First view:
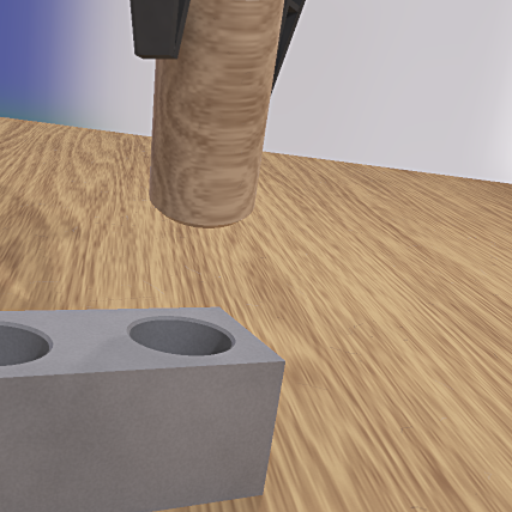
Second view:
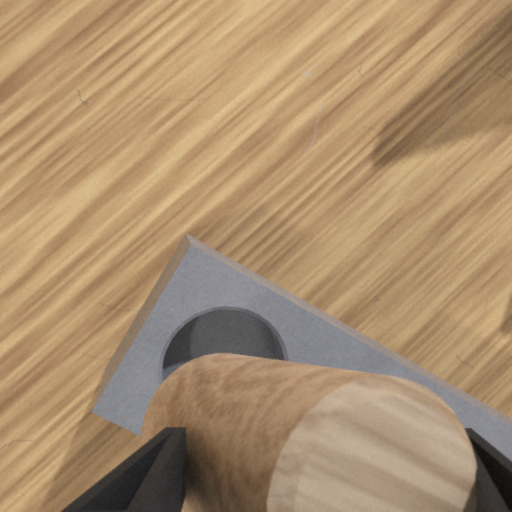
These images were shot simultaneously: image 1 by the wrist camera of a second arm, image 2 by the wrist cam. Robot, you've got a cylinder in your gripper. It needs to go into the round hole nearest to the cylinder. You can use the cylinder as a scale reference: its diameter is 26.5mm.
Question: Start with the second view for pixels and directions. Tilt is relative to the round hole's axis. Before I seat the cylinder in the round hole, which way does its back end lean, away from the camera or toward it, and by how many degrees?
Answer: Toward the camera, by 5 degrees.
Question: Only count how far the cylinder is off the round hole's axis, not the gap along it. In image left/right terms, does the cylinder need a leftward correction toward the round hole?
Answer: No
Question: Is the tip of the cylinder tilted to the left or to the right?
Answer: The tip is tilted to the left.
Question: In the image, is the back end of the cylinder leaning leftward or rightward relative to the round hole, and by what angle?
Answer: Rightward, 17°
